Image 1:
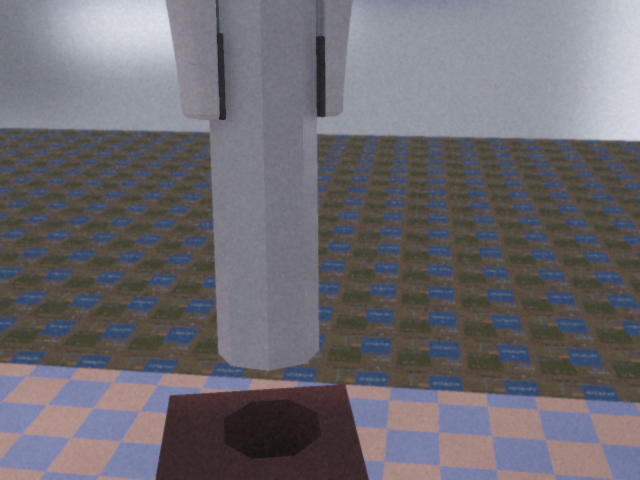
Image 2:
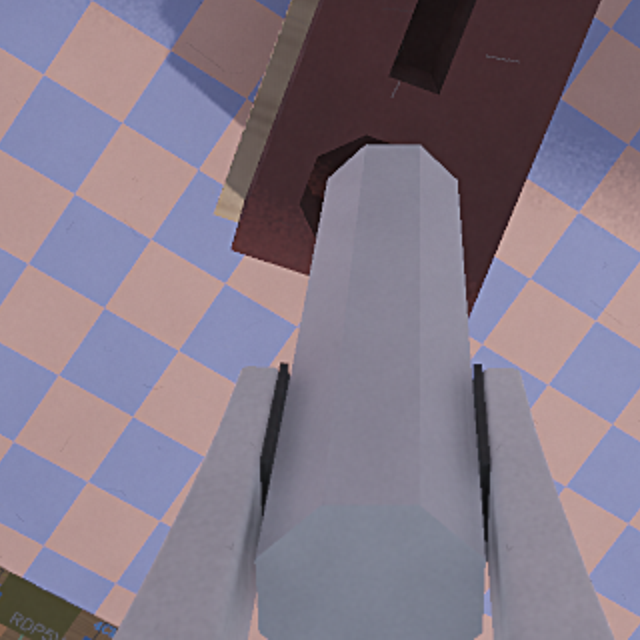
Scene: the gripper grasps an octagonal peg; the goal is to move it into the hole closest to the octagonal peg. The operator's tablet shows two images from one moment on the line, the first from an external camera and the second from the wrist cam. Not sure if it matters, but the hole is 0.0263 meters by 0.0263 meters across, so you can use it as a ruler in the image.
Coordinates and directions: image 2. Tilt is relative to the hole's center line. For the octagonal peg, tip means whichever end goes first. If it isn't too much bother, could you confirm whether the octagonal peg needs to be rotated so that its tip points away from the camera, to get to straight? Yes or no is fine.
Yes
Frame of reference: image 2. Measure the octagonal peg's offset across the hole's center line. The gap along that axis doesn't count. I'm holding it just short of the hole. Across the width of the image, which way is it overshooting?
To the right.
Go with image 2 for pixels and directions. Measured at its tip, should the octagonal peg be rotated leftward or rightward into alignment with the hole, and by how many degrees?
Leftward, 5°
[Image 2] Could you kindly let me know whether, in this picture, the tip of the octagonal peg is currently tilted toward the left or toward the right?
The tip is tilted toward the right.
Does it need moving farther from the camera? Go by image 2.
Yes.
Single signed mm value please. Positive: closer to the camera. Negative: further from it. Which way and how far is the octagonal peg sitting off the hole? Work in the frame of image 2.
9.1
